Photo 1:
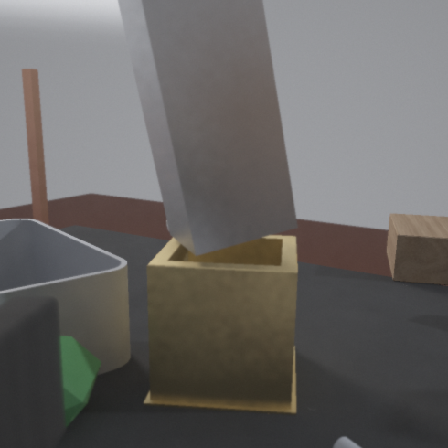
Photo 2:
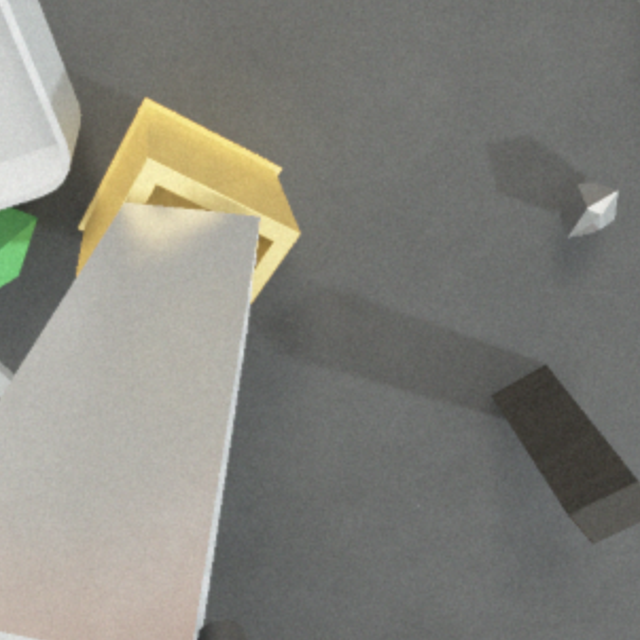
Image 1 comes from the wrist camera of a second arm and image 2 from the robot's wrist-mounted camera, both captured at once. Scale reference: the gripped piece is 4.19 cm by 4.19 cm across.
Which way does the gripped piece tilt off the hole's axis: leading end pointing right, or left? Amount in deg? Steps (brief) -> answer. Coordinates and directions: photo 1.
Leading end at [230, 231]
50 mm back along its center line: [206, 108]
If it were straight, that would be at [232, 106]
The difference has a component of 25.4 px left
At about 2.58 px/mm, that's 25.4 / 2.58 = 9.8 mm
Its back end leans asin(9.8 / 50) = 11° that way, so its leading end points right
=> Right, 11 degrees
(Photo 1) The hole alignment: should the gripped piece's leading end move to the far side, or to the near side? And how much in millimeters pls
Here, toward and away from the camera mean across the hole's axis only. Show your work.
Photo 1: leading end at [230, 231], hole at [229, 248]
Photo 2: leading end at [187, 270], hole at [183, 266]
Let g be the gap along the axis, d the offset away from photo 1's camera, and s the offset to the right in photo 1
s ≈ 0.1 mm
In photo 1 it looks 7.1 mm out along the axis: 0.97 g + 0.26 d = 7.1
In photo 2 it looks 1.5 mm out along the axis: 0.48 g - 0.78 d + 0.4 s = 1.5
Solving: g = 6.7 mm, d = 2.3 mm
=> Near side, 2.3 mm
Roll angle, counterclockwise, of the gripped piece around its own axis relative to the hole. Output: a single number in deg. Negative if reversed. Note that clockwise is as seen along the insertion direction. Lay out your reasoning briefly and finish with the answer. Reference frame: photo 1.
Across its leading end, its midline runs from [181, 244] to [276, 219]
Matched to the hole, that would run from [181, 238] to [280, 223]
So it's rolled about 26° counterclockwise
=> 26
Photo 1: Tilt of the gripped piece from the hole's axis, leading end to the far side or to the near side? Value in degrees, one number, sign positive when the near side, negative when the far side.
-1
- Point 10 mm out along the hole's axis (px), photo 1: [230, 225]
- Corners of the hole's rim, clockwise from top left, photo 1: [188, 234], [282, 238], [281, 266], [166, 260]
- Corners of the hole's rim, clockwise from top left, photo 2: [156, 183], [274, 241], [207, 339], [96, 290]
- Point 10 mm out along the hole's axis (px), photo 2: [184, 281]
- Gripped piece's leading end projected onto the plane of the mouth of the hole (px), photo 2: [186, 260]
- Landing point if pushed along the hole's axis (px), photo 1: [230, 247]
